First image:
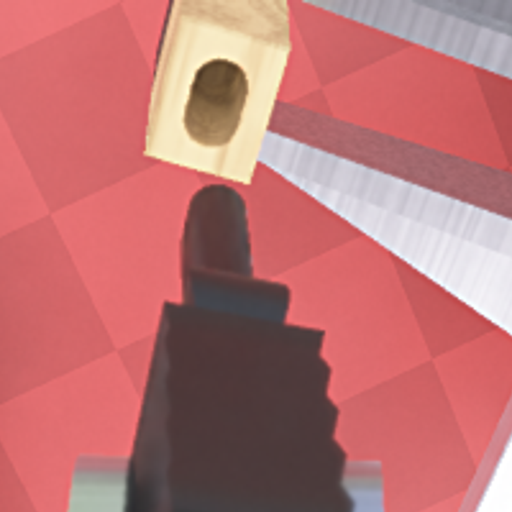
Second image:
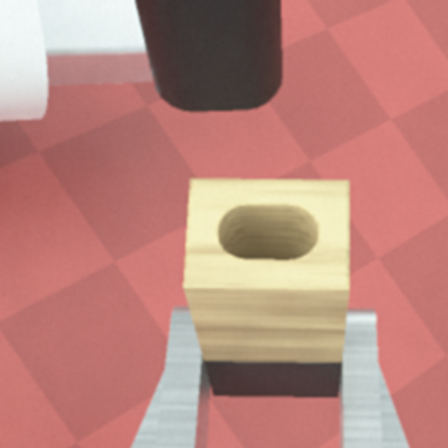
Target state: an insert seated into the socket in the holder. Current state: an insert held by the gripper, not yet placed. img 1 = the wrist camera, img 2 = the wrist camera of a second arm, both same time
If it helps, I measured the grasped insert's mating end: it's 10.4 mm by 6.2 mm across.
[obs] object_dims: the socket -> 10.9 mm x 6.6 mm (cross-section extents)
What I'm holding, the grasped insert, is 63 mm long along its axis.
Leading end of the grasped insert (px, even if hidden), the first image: (212, 227)
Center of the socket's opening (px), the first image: (215, 103)
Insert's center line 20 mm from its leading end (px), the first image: (219, 320)
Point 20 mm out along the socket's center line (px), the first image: (213, 174)
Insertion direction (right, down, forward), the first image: [-0.04, -0.64, 0.77]
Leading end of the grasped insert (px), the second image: (218, 79)
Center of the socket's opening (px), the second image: (268, 231)
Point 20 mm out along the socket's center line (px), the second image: (259, 118)
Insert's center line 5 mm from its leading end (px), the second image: (213, 40)
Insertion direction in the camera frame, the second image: [-0.01, 0.34, 0.94]
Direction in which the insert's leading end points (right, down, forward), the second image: [-0.01, 0.29, 0.96]
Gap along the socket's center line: 26.4 mm
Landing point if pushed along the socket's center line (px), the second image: (239, 237)
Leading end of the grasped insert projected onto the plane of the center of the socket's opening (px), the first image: (215, 129)

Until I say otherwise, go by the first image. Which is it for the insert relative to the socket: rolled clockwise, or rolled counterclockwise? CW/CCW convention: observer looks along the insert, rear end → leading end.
Counterclockwise

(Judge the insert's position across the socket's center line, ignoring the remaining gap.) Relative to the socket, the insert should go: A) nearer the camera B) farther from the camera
A

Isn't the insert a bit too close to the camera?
No

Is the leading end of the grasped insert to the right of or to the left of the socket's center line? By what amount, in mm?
Right, 0.1 mm

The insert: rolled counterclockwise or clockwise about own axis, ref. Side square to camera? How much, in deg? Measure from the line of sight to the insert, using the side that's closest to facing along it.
Clockwise, 16°

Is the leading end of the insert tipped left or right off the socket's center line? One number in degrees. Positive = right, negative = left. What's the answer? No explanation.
-3

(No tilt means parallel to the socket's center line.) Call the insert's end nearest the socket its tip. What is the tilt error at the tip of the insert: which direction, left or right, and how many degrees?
Left, 3°
